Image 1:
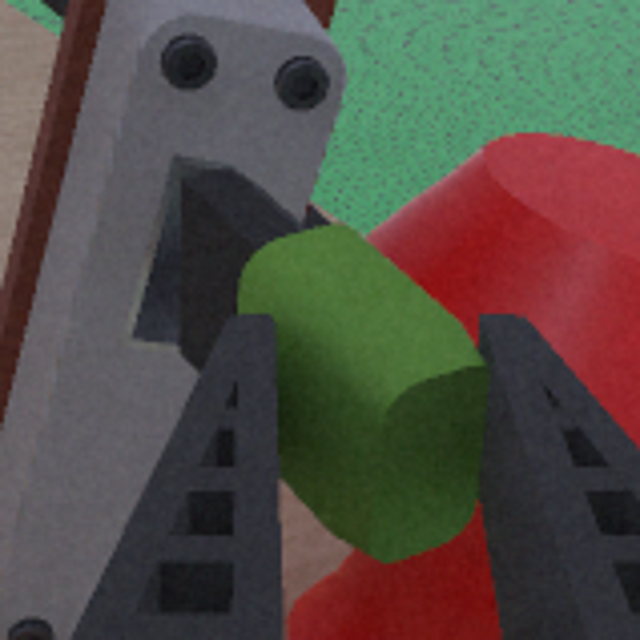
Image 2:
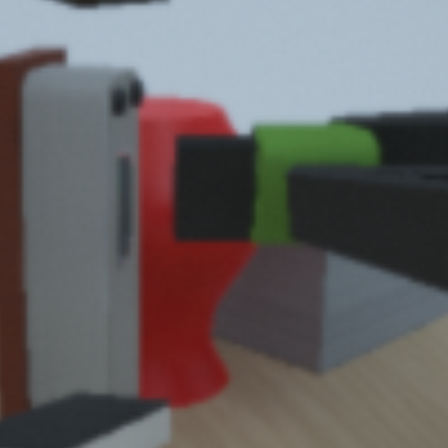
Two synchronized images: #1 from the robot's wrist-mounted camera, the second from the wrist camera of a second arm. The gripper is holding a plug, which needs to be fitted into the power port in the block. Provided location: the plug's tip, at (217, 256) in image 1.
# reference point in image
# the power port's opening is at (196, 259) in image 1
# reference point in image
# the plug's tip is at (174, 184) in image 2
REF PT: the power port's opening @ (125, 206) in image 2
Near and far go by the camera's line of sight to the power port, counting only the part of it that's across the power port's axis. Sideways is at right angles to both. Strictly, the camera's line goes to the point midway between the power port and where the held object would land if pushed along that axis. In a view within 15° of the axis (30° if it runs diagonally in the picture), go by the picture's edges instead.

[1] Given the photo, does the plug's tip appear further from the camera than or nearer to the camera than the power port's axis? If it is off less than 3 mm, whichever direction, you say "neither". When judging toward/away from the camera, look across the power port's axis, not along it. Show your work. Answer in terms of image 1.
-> Image 1: leading end at (217, 256), power port at (196, 259)
Image 2: leading end at (174, 184), power port at (125, 206)
Let g be the gap along the axis, d the offset away from image 1's camera, and s the offset to the right in image 1
s ≈ 2.3 mm
In image 1 it looks 0.5 mm out along the axis: 0.51 g + 0.86 d - 0.01 s = 0.5
In image 2 it looks 9.6 mm out along the axis: 0.96 g + 0.21 d + 0.16 s = 9.6
Solving: g = 10.9 mm, d = -5.9 mm
So: nearer

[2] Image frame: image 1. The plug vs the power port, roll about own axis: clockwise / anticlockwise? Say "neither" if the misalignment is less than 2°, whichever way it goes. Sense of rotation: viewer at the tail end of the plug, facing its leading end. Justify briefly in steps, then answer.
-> Across its leading end, its midline runs from (178, 266) to (255, 245)
Matched to the power port, that would run from (180, 256) to (253, 255)
So it's rolled about 16° anticlockwise
So: anticlockwise

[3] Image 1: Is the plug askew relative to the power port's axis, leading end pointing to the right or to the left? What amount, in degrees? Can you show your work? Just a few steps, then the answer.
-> Leading end at (217, 256)
30 mm back along its center line: (371, 407)
If it were straight, that would be at (288, 404)
The difference has a component of 75.1 px to the right
At about 10.6 px/mm, that's 75.1 / 10.6 = 7.1 mm
Its tail end leans asin(7.1 / 30) = 14° that way, so its leading end points to the left
So: left, 14°

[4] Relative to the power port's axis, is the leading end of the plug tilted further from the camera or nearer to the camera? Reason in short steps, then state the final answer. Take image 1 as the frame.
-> Leading end at (217, 256)
30 mm back along its center line: (371, 407)
If it were straight, that would be at (288, 404)
The difference has a component of 47.1 px further from the camera
At about 8.55 px/mm, that's 47.1 / 8.55 = 5.5 mm
Its tail end leans asin(5.5 / 30) = 11° that way, so its leading end points nearer to the camera
So: nearer
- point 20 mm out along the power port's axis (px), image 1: (236, 348)
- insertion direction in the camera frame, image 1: [-0.24, -0.53, 0.81]
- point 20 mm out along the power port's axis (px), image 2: (220, 213)
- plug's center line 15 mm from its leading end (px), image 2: (248, 183)
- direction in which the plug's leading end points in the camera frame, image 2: [-0.99, 0.00, -0.13]
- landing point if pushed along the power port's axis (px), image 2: (123, 180)
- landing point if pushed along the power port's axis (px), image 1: (196, 211)
